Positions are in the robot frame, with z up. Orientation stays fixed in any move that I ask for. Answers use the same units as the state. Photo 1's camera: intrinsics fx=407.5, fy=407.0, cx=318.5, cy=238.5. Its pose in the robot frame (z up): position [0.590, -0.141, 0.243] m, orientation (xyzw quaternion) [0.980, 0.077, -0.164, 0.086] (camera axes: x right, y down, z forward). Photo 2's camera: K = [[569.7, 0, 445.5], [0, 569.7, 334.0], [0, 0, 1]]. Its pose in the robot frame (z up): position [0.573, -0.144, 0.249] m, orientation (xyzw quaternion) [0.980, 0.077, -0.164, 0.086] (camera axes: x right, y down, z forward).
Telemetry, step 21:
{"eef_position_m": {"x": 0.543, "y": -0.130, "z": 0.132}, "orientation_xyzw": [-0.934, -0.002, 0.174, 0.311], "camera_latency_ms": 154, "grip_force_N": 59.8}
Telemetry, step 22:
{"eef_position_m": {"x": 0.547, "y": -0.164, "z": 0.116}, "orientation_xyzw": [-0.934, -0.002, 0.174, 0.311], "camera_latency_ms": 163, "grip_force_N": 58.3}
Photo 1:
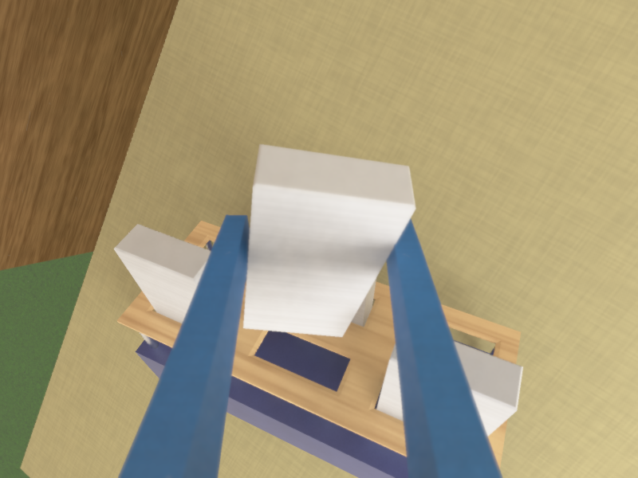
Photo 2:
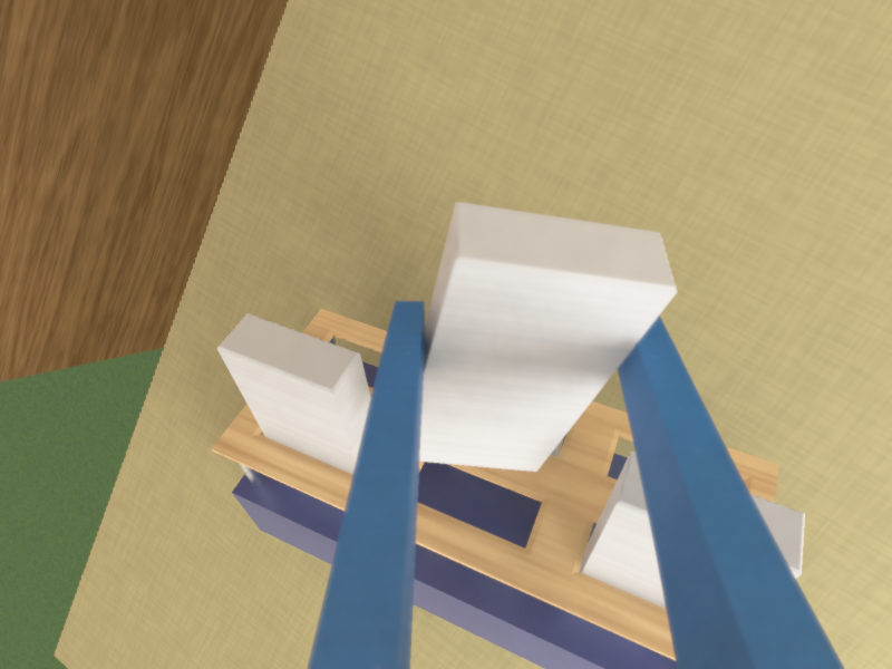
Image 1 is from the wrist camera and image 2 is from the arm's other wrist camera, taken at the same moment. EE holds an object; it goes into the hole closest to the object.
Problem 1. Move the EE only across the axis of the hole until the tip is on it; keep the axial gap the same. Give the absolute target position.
{"x": 0.550, "y": -0.167, "z": 0.119}
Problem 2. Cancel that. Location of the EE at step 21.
{"x": 0.543, "y": -0.130, "z": 0.132}
